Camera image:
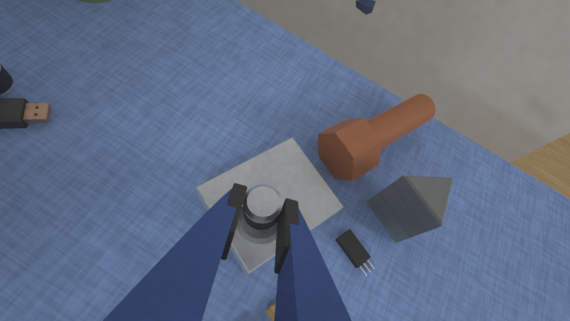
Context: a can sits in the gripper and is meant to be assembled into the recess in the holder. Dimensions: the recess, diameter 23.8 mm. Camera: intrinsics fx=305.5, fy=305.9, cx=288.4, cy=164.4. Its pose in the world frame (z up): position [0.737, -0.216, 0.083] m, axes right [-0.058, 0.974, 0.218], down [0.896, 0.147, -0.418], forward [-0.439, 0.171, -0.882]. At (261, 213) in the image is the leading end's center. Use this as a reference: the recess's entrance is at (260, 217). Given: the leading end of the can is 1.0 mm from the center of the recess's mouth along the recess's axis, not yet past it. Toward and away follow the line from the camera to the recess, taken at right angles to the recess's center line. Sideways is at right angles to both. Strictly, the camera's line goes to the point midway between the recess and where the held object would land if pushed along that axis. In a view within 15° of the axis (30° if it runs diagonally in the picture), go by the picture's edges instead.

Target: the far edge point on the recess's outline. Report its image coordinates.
(269, 199)

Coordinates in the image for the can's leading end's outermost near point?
(255, 226)

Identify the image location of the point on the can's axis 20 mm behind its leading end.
(263, 201)

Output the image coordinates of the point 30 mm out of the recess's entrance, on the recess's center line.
(269, 200)

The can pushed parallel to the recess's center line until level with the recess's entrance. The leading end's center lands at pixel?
(261, 214)

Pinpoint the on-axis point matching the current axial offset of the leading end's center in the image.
(260, 217)

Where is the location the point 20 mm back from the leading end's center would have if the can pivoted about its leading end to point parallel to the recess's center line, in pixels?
(267, 202)

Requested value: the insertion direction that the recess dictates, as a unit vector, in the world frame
[0.00, 0.00, -1.00]

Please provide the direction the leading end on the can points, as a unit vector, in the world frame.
[0.02, 0.10, -0.99]

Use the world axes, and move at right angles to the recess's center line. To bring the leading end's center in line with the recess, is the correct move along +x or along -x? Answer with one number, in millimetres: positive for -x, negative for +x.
-1.9

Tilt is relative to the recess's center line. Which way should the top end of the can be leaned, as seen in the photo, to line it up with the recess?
Right

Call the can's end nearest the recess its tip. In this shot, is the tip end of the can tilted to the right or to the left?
It's tilted to the right.

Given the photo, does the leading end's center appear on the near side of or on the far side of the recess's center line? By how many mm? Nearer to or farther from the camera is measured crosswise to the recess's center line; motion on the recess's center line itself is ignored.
far side, 1.8 mm

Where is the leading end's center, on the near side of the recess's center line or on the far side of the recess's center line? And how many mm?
far side, 1.8 mm
